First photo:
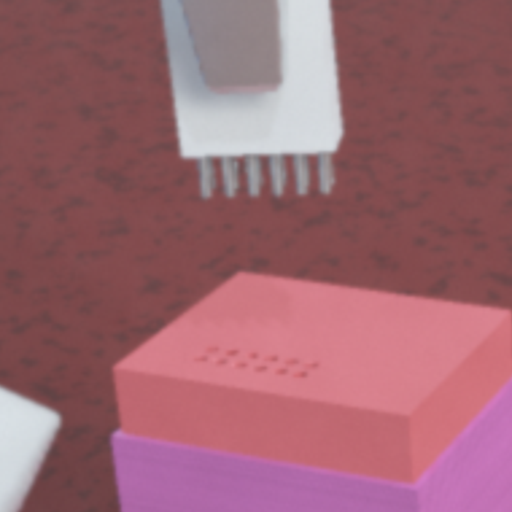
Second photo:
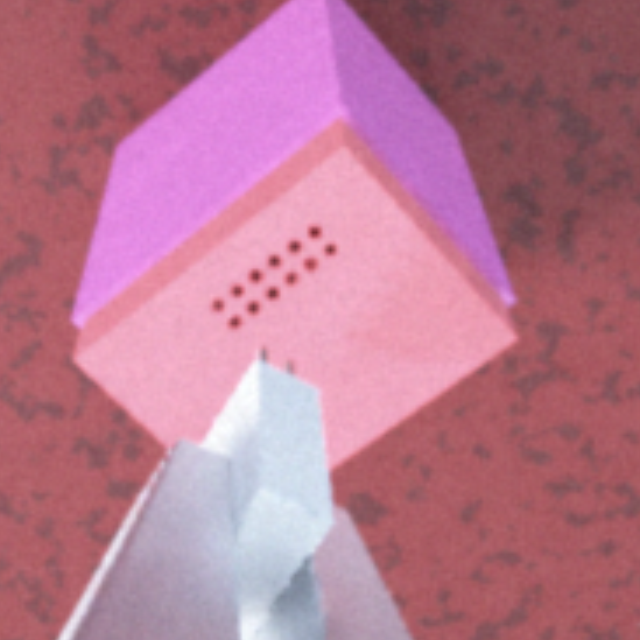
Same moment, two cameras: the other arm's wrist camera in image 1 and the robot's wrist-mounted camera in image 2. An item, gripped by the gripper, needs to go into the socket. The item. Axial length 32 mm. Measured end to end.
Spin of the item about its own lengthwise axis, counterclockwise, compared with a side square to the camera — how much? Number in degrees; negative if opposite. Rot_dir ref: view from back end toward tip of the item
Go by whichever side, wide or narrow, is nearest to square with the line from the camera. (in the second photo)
-29
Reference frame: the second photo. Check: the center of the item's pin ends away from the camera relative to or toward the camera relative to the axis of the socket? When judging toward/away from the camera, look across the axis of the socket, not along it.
Away
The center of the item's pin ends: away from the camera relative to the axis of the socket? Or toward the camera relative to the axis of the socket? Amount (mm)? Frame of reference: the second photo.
Away, 3 mm
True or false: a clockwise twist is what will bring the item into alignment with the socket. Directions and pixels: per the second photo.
True
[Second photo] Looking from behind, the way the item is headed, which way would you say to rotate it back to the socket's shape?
Clockwise.
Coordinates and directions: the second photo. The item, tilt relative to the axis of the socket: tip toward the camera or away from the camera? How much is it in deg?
Away, 1°
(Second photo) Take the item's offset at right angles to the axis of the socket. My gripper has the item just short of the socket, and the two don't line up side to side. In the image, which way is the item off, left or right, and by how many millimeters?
Left, 4 mm
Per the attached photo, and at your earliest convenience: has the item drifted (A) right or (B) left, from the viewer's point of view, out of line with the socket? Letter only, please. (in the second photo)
B
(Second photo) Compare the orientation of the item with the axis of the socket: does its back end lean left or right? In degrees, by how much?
Right, 1°
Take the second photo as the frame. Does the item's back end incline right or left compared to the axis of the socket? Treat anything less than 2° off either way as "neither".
neither
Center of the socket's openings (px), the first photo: [255, 361]
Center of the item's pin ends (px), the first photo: [268, 189]
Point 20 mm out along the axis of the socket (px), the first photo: [243, 241]
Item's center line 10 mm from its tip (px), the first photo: [260, 124]
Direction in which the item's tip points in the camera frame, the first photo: [0.04, 0.90, 0.43]
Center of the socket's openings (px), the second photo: [274, 278]
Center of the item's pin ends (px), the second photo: [241, 413]
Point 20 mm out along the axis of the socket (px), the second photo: [275, 351]
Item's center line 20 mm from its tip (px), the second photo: [241, 514]
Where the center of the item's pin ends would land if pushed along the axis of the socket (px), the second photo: [244, 299]
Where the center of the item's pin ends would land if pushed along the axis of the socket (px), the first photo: [285, 366]
